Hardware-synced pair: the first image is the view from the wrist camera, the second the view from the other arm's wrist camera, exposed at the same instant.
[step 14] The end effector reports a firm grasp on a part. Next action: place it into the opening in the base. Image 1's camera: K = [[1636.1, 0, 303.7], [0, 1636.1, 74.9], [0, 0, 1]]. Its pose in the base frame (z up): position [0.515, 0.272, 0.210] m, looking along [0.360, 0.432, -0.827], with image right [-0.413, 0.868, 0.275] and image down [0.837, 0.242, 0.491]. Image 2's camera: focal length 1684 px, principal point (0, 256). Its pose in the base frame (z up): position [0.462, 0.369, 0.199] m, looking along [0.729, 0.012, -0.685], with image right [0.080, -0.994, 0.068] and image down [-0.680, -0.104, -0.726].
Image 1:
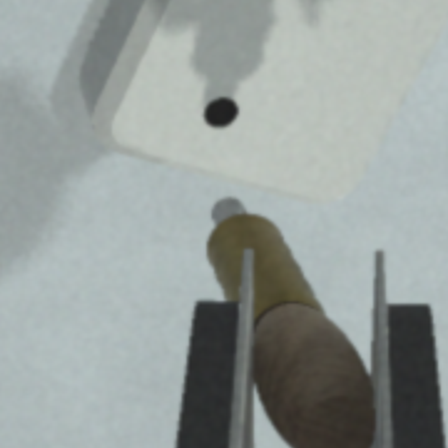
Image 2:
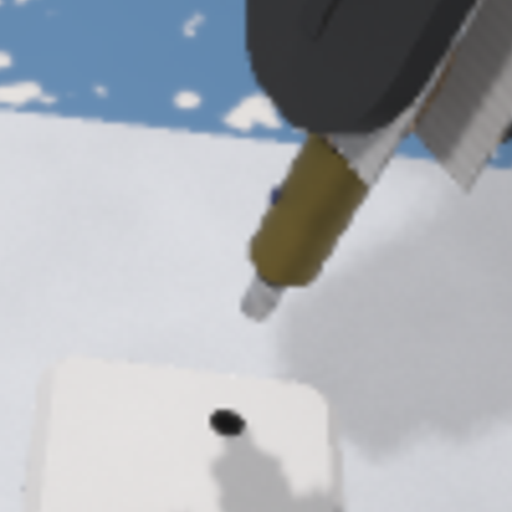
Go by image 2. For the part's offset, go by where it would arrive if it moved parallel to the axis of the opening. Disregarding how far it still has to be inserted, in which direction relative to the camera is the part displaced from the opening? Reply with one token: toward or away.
away
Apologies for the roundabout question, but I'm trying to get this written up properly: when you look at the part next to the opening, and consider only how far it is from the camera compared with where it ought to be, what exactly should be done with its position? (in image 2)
Move it closer to the camera
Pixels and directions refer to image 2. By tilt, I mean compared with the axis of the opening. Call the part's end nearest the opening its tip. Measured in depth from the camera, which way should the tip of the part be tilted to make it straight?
Toward the camera
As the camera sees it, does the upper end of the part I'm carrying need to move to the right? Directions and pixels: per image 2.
No
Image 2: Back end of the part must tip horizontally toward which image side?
Left
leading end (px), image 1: (227, 212)
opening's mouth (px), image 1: (221, 112)
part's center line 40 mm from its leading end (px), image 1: (315, 389)
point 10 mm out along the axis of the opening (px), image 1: (242, 160)
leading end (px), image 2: (255, 308)
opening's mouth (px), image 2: (227, 422)
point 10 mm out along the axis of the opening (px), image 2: (241, 361)
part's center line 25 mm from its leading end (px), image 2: (336, 167)
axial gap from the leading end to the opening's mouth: 13.9 mm
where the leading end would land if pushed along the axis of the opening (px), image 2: (234, 394)
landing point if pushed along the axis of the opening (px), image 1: (198, 143)
